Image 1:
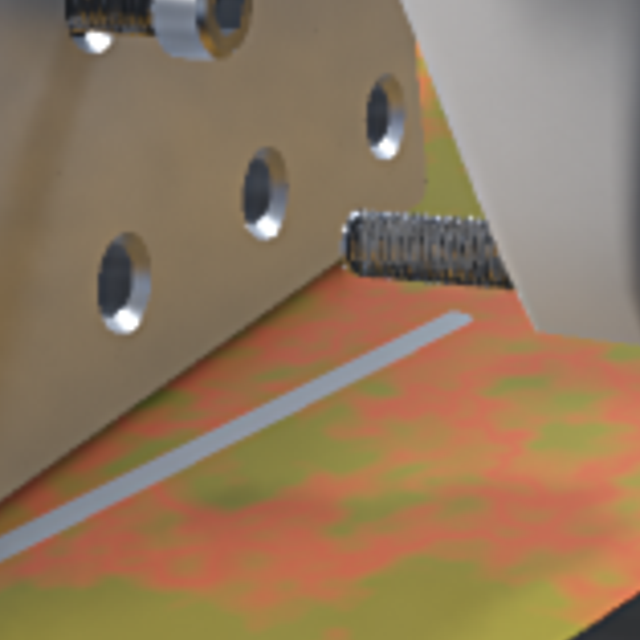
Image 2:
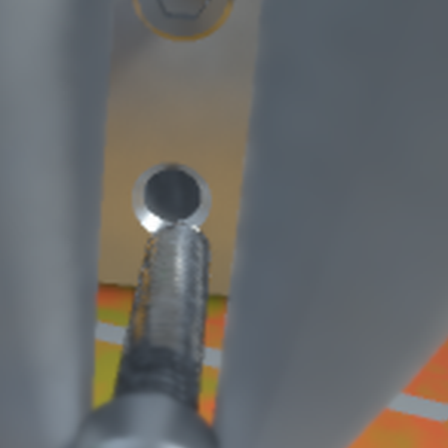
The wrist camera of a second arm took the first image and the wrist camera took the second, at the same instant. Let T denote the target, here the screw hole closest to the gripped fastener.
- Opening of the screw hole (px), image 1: (124, 282)
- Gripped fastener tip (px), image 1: (355, 242)
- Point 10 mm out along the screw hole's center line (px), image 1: (196, 288)
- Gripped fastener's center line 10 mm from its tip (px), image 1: (433, 249)
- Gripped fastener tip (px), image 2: (178, 250)
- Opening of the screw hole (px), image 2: (171, 199)
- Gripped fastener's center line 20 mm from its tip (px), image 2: (165, 336)
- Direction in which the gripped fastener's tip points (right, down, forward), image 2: [0.08, -0.55, 0.83]
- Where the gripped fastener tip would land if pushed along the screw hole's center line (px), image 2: (192, 162)
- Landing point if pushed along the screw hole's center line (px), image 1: (130, 224)

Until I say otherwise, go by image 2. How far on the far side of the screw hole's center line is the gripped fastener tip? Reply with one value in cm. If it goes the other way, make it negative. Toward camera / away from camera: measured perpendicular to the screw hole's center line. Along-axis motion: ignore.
-0.7

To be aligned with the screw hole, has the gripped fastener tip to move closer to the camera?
No

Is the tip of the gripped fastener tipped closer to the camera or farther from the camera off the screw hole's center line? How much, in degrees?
0 degrees

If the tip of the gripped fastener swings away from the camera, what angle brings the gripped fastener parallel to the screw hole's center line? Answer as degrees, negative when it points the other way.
0

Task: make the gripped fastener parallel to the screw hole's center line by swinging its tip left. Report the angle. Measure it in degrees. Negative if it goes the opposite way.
0

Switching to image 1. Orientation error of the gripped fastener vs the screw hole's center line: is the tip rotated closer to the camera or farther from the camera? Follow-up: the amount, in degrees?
0 degrees
